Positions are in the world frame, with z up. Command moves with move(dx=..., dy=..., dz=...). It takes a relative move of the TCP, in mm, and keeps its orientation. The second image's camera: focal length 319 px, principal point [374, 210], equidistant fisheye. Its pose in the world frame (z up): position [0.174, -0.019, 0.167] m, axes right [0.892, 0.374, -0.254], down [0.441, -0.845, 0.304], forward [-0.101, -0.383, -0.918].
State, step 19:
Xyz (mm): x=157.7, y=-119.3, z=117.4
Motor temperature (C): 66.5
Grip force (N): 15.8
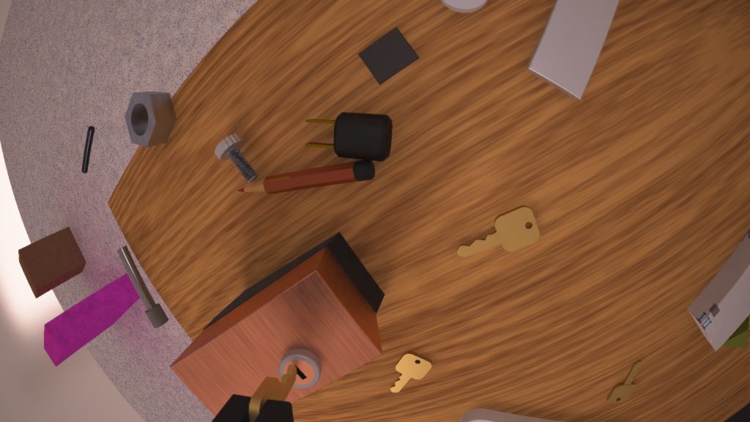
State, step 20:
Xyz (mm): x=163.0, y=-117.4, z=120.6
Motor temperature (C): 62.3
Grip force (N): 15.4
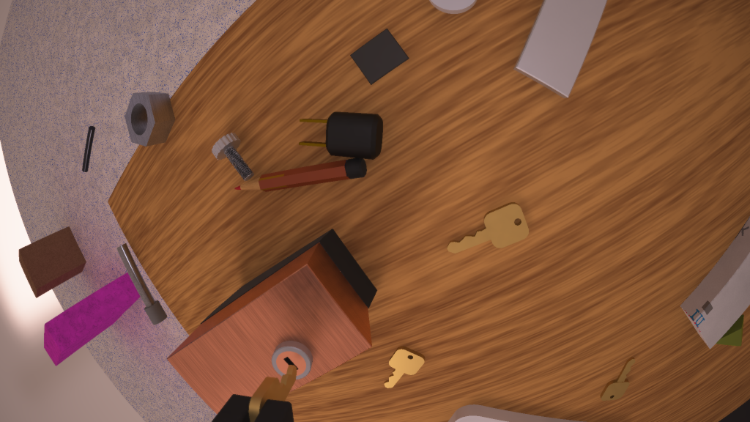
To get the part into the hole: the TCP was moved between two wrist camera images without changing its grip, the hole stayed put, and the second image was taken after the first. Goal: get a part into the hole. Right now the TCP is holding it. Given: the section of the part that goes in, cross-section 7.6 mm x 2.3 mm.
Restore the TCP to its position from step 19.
move(dx=-5.3, dy=-1.9, dz=-3.2)
